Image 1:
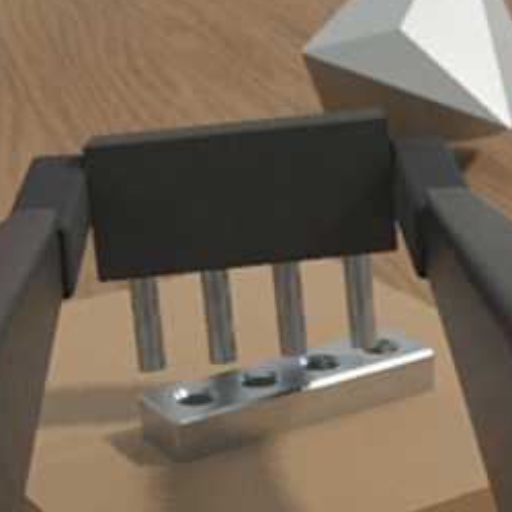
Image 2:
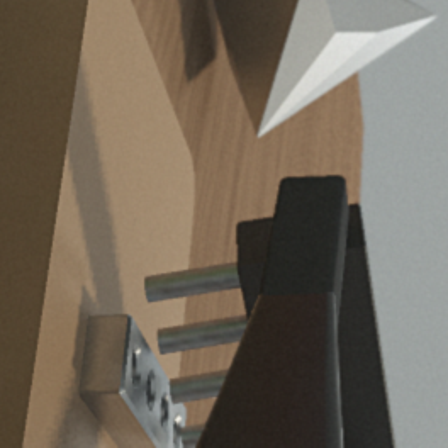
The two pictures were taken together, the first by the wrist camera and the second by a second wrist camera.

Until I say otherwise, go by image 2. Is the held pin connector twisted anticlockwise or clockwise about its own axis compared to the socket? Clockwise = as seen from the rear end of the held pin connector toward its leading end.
clockwise

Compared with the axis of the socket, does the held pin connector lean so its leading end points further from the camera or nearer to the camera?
nearer

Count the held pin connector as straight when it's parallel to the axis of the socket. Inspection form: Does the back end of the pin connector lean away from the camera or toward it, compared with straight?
The back end leans 3.8° away from the camera.

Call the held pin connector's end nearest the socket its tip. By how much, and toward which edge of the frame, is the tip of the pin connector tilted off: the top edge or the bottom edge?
7.3° toward the bottom edge

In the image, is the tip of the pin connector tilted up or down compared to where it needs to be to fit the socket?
down

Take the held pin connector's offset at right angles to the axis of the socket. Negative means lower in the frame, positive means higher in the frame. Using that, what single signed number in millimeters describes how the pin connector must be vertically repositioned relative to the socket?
-4.0 mm

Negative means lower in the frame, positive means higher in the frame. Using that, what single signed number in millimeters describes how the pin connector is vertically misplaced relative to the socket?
+4.0 mm
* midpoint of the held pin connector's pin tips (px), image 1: [259, 357]
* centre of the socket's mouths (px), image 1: [290, 370]
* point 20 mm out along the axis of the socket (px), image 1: [282, 199]
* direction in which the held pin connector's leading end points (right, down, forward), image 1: [0.09, 0.98, 0.15]
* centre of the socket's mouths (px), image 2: [158, 401]
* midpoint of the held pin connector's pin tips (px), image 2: [165, 367]
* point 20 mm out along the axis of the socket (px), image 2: [321, 394]
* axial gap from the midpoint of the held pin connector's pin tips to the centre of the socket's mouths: 1.0 mm
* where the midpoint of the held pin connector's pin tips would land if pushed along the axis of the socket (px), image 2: [157, 367]
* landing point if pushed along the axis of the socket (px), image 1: [259, 365]

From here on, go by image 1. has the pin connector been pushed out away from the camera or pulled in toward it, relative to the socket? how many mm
pushed out away from the camera, 2.2 mm

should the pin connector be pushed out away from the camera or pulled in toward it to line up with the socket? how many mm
pulled in toward the camera, 2.2 mm
